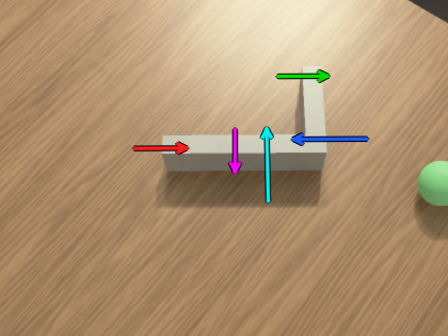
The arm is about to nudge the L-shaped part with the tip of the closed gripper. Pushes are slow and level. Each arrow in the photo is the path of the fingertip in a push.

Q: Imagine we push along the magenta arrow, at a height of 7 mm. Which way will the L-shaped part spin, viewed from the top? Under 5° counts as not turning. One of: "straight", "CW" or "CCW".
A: CCW
